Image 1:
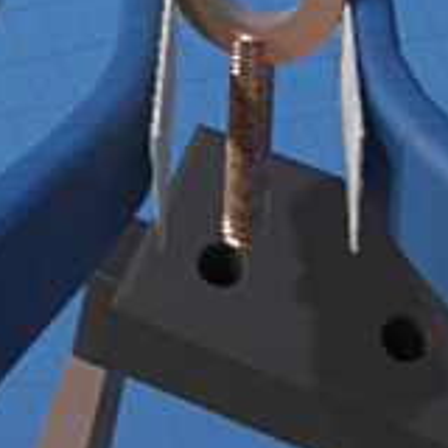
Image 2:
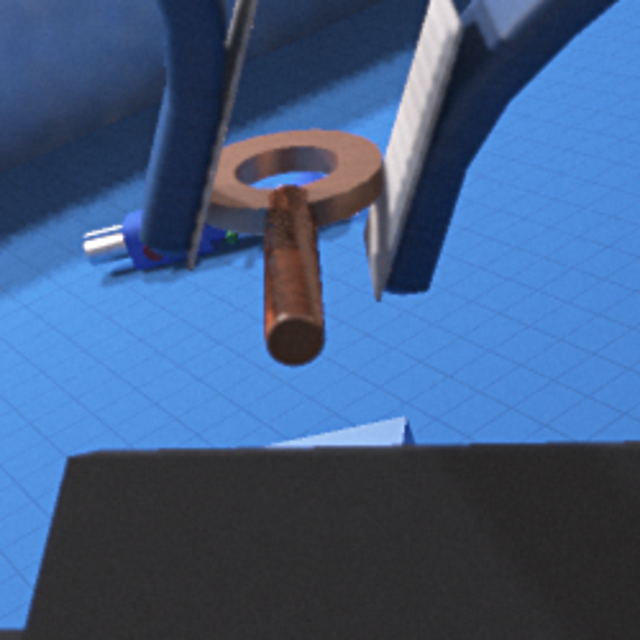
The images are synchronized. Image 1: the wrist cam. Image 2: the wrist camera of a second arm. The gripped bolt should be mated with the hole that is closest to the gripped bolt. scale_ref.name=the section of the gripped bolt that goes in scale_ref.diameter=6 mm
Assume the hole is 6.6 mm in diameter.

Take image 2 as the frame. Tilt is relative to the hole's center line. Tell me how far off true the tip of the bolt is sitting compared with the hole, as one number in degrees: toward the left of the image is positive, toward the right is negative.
-4°
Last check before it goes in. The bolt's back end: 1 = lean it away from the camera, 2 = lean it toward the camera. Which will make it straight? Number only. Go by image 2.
2
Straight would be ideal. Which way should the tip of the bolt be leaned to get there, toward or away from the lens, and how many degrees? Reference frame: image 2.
Away from the lens, 24°
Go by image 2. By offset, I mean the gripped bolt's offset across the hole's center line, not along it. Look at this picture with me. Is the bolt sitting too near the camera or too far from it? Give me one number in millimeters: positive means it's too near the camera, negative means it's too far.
+3 mm
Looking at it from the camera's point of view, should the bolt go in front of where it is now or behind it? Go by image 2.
behind
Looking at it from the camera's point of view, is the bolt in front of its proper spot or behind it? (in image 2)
front
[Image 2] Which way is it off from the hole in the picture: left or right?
Right
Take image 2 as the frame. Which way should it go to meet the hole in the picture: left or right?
Left
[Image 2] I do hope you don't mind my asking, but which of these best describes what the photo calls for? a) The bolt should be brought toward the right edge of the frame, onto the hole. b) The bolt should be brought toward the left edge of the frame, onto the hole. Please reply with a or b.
b
